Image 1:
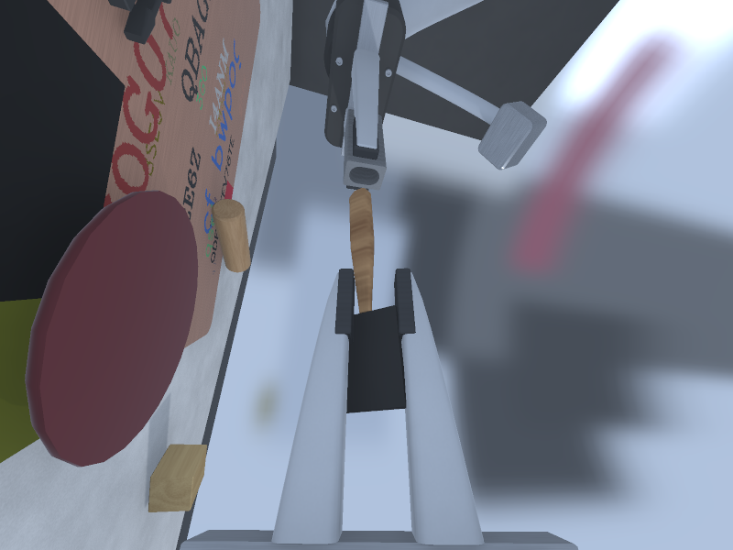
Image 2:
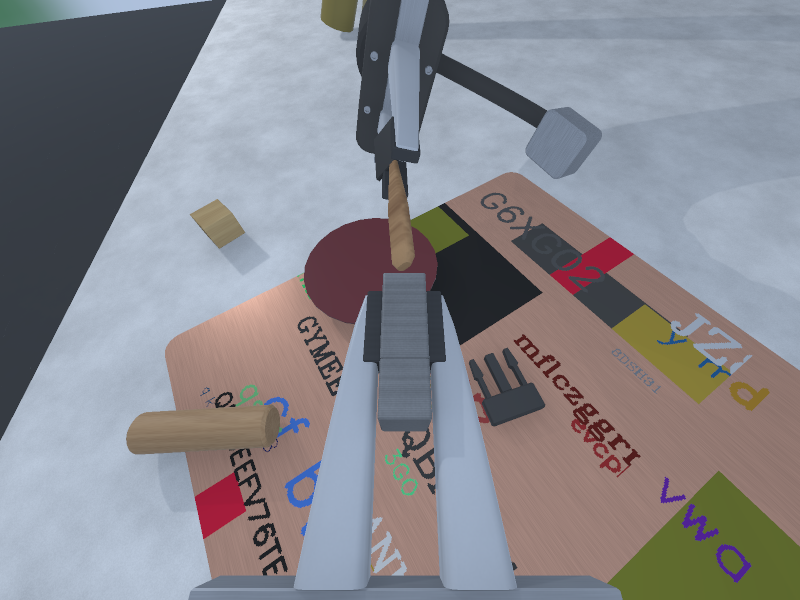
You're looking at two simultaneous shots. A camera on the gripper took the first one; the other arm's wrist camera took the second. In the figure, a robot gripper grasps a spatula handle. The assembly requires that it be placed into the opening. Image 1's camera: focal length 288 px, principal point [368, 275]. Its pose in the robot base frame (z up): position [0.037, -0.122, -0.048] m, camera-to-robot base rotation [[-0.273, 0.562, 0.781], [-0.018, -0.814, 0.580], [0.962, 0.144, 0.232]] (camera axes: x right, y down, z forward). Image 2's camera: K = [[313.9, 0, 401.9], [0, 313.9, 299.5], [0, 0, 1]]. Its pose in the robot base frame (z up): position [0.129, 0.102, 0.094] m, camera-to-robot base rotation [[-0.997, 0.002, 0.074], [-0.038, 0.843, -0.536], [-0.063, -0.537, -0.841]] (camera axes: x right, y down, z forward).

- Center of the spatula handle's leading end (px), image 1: [359, 191]
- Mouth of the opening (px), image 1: [364, 176]
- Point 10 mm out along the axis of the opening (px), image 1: [364, 187]
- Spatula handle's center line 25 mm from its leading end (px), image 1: [361, 227]
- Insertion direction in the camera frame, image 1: [-0.03, -0.84, 0.55]
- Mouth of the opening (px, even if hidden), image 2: [404, 288]
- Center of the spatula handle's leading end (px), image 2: [404, 266]
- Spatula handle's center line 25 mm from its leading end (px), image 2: [399, 226]
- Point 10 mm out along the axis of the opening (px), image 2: [404, 270]
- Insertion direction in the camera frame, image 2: [0.00, 0.85, -0.52]
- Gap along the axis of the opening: 14 mm
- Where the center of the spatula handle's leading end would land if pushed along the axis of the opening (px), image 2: [404, 292]
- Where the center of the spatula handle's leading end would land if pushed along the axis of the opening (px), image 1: [359, 175]
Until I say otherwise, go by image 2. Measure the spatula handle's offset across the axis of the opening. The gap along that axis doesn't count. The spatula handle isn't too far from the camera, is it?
Yes, it is.
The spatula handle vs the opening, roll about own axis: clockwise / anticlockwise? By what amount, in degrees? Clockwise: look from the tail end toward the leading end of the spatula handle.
40° anticlockwise
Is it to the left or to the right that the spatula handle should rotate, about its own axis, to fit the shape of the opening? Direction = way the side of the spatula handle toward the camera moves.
Left
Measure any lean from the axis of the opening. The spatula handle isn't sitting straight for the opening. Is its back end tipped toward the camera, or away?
Toward
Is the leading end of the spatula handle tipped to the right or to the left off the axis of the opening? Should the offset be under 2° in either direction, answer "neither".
Right
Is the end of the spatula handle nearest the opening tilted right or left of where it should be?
right
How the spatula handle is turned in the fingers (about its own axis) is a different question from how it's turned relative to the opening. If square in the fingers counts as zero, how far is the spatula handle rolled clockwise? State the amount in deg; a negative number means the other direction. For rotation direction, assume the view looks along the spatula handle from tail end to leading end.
-27
